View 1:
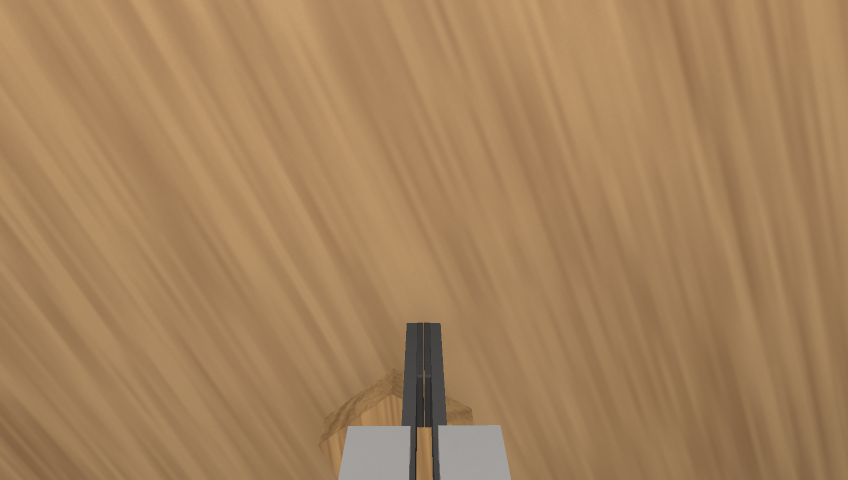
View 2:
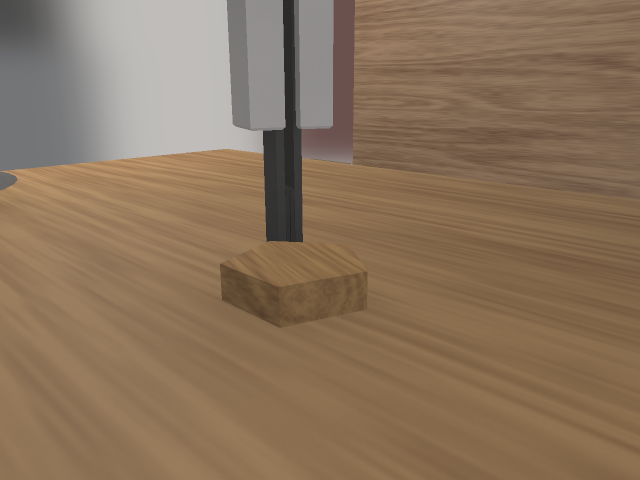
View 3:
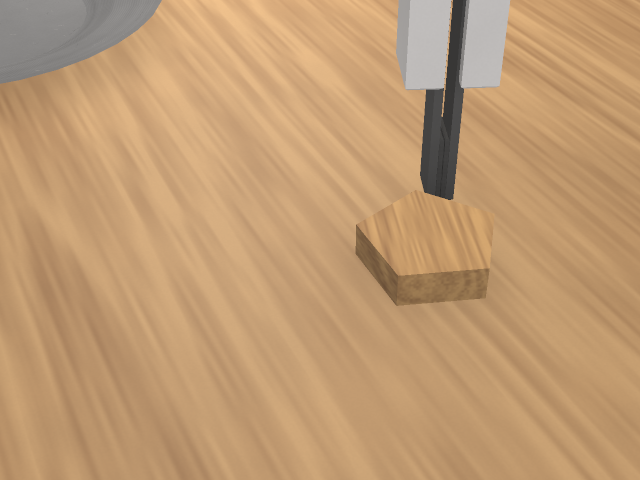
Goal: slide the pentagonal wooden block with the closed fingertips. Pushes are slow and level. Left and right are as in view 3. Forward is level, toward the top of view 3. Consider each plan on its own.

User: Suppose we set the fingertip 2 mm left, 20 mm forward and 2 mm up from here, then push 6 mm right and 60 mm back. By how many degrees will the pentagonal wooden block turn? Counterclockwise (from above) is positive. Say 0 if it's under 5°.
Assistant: -23

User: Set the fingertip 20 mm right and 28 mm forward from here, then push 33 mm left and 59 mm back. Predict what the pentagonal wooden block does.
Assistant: It slides, and turns counterclockwise by about 35° (seen from above).

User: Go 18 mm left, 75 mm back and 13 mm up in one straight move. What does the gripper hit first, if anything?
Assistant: The pentagonal wooden block

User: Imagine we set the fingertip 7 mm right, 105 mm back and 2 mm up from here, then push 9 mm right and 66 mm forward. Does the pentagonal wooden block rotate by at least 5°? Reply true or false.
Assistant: true

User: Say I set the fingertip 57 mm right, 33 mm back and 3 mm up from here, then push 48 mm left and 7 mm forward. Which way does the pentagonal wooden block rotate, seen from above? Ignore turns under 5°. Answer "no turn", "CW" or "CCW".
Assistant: CCW

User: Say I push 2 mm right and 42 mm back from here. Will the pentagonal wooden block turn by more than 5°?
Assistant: Yes

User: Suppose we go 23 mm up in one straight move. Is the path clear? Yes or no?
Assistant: Yes

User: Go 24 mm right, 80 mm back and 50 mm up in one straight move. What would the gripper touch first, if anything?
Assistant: The pentagonal wooden block

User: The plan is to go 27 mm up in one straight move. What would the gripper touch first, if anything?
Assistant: Nothing

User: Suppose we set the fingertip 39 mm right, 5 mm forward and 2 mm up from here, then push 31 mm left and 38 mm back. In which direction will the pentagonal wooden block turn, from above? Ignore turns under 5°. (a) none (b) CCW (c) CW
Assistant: c

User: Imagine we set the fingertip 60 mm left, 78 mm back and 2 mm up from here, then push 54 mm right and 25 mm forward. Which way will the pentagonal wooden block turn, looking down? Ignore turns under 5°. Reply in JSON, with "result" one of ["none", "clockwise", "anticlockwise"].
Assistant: {"result": "anticlockwise"}

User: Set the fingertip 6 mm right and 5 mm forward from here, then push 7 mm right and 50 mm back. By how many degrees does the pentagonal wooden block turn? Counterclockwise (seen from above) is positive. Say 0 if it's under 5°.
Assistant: -42

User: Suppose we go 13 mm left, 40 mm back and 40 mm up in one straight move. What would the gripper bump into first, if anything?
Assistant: The pentagonal wooden block

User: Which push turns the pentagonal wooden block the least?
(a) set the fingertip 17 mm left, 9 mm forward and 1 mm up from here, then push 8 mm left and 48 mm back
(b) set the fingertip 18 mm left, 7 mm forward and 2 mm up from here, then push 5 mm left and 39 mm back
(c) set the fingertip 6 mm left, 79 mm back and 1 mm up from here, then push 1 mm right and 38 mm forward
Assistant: (c)
